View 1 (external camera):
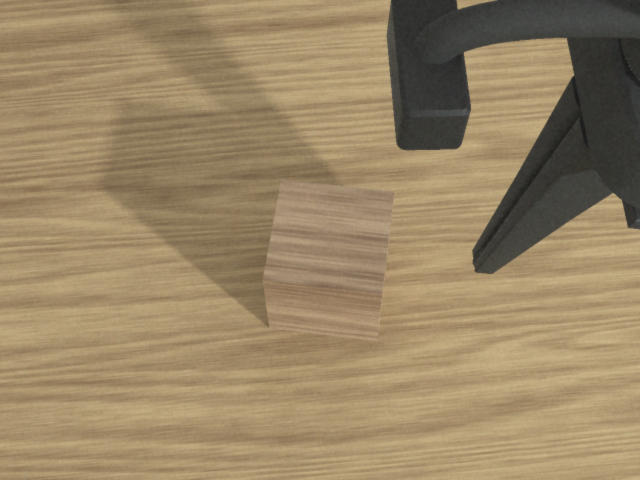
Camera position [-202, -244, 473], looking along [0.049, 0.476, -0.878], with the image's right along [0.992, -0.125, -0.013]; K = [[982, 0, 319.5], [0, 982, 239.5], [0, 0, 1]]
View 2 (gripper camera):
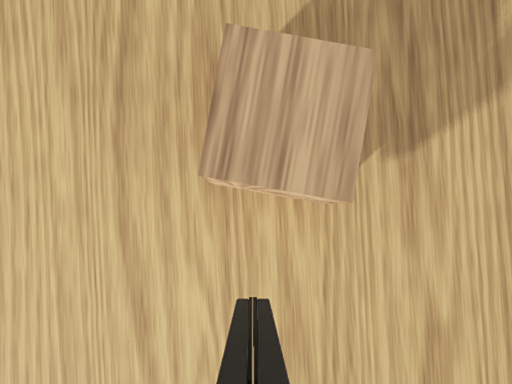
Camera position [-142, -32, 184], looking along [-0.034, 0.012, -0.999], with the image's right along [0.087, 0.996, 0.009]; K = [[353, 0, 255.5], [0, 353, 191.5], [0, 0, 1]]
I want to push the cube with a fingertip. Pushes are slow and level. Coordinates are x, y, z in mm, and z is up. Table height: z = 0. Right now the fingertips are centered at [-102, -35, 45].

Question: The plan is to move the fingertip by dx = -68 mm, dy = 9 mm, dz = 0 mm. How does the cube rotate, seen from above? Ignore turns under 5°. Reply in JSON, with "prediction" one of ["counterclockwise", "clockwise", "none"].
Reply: {"prediction": "clockwise"}
